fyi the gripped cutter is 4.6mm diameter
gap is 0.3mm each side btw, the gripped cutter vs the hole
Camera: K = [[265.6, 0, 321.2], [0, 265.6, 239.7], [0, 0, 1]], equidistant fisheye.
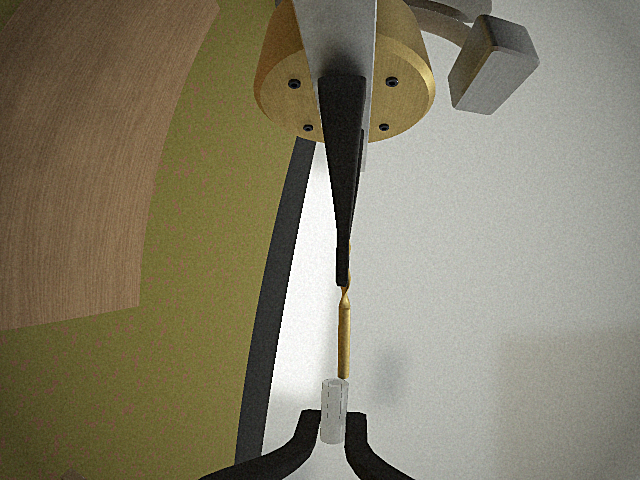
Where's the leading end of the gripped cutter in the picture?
(343, 377)

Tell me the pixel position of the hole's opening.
(335, 382)

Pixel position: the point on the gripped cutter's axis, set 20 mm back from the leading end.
(344, 330)

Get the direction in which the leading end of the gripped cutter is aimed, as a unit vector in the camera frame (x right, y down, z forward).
[0.00, 1.00, -0.03]

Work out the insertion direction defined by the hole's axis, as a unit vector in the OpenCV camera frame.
[-0.03, 0.99, -0.14]

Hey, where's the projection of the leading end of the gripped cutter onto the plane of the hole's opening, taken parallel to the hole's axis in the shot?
(343, 378)

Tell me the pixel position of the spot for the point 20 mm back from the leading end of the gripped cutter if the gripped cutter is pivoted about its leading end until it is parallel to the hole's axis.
(345, 329)

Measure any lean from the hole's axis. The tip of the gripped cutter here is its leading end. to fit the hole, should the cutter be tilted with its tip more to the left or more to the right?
left

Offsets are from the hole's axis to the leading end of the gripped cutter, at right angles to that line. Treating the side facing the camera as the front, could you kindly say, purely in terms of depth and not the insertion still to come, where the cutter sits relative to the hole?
Behind it

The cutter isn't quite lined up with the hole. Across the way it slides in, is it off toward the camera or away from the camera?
away

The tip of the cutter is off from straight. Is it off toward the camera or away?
away

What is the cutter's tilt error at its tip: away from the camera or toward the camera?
The tip is off by 7° away from the camera.

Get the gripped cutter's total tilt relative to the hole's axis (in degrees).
7
